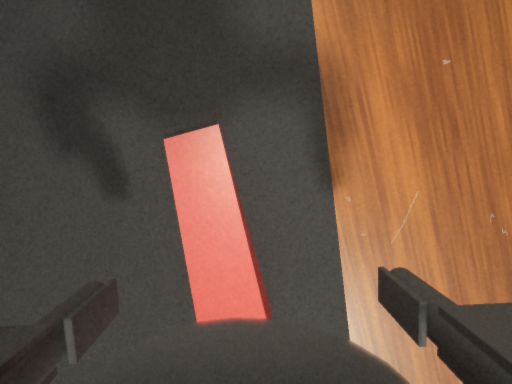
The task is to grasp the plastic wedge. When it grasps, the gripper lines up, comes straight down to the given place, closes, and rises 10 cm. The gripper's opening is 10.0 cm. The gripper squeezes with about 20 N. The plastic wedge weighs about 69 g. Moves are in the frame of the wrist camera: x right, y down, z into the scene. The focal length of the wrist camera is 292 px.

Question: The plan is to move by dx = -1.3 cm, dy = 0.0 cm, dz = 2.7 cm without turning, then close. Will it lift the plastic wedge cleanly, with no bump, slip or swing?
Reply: Yes

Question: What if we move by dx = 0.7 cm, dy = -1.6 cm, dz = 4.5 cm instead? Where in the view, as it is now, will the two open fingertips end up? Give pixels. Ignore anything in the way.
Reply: (170, 236) and (355, 228)
